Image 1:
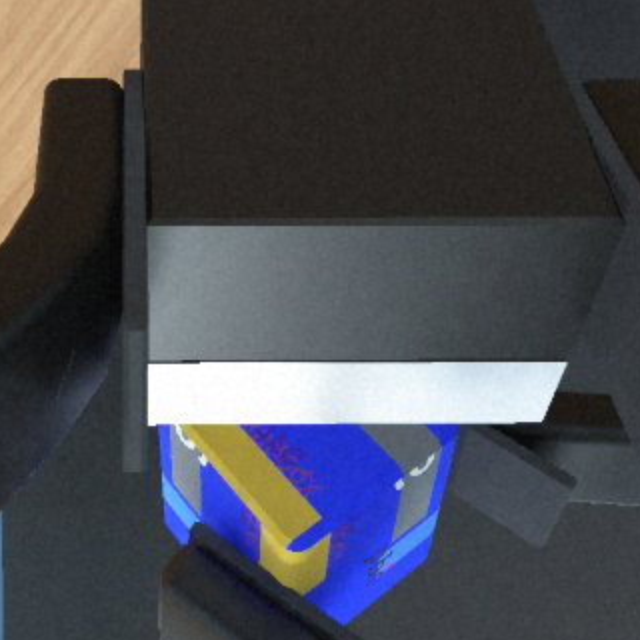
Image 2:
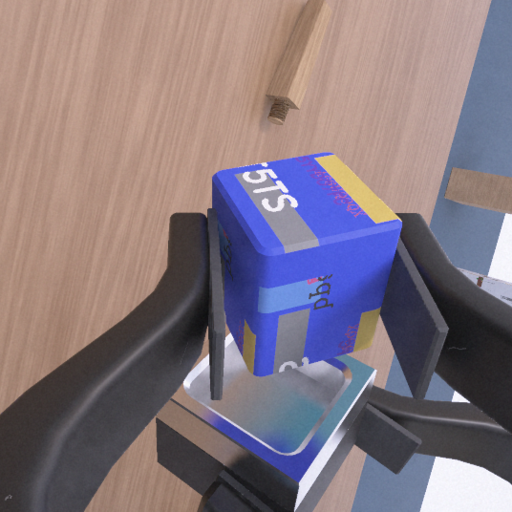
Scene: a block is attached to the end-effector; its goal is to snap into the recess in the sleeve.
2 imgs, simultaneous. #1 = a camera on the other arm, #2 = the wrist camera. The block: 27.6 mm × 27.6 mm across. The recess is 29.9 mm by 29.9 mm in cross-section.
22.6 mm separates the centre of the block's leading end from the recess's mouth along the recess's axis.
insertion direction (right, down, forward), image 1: [0.02, -0.74, -0.67]
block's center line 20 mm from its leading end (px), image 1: (298, 489)
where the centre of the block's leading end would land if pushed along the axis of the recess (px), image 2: (277, 385)
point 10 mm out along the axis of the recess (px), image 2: (272, 350)
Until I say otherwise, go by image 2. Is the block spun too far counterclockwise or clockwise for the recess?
Clockwise
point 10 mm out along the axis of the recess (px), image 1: (308, 323)
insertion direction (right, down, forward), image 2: [-0.03, 0.83, 0.56]
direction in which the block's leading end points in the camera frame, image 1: [-0.04, -0.74, -0.67]
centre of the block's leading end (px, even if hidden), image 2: (287, 317)
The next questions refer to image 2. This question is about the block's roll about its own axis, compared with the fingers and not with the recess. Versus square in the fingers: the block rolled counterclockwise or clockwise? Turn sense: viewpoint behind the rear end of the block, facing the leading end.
counterclockwise
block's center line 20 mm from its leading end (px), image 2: (295, 247)
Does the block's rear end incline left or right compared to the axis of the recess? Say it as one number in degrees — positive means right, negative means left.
-1.4
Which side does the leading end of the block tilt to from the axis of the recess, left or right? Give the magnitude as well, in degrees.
1.4° right
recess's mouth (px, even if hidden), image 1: (318, 269)
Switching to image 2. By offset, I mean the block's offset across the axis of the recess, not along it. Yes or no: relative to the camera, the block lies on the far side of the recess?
No
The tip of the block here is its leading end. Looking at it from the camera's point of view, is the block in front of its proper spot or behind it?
front
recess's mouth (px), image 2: (268, 378)
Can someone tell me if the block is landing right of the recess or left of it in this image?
It's landing right of it.
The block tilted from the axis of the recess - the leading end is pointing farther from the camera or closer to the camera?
farther
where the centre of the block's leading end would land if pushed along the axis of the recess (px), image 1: (326, 289)
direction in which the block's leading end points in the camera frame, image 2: [0.01, 0.80, 0.60]
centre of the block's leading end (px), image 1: (305, 405)
